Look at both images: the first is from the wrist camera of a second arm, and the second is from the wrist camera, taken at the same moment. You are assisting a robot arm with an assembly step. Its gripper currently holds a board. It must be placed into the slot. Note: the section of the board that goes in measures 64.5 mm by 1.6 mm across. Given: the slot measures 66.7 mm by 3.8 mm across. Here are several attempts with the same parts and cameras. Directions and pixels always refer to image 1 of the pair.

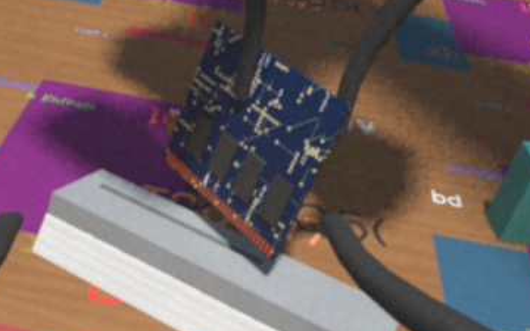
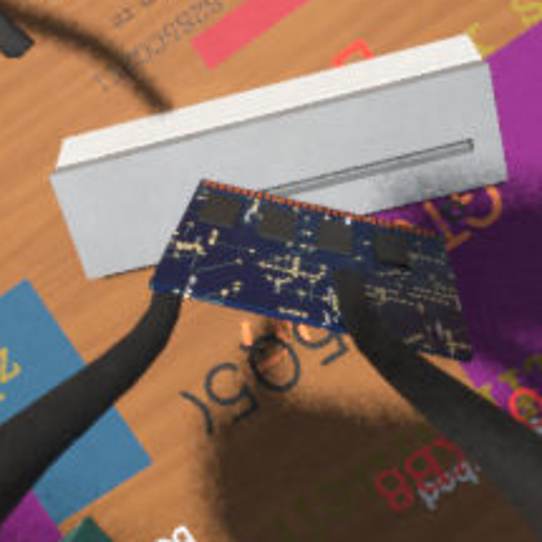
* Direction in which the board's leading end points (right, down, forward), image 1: [-0.34, 0.86, 0.37]
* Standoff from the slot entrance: 0.0103 m

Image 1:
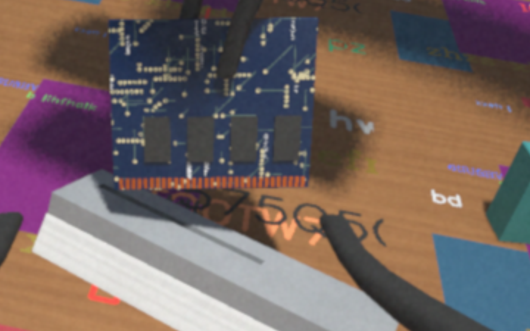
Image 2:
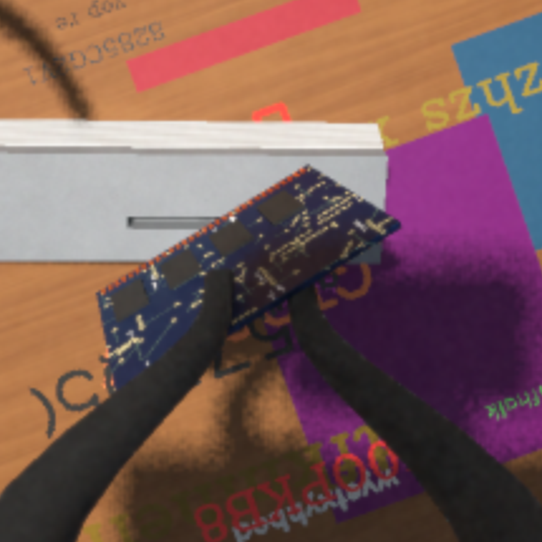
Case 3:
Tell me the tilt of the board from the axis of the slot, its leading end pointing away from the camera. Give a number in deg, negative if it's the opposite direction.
-1.6
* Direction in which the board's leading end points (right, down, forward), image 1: [0.00, 0.95, 0.32]
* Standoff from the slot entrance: 0.0199 m

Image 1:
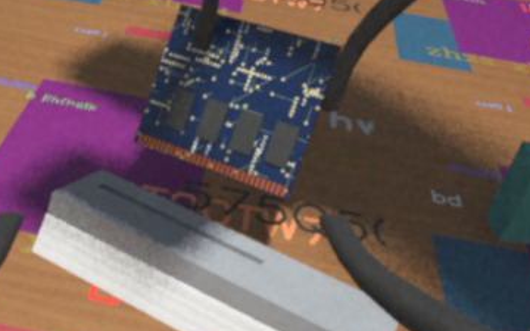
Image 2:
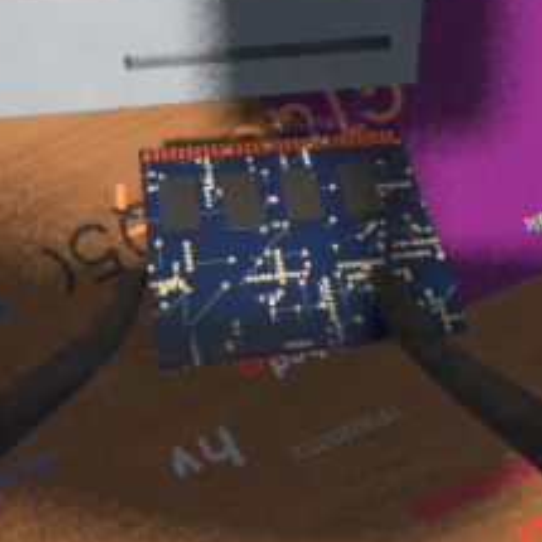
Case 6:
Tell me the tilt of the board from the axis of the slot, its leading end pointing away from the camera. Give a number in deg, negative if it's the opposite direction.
-19.0
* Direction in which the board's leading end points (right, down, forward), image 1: [-0.33, 0.94, 0.05]
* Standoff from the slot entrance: 0.0161 m
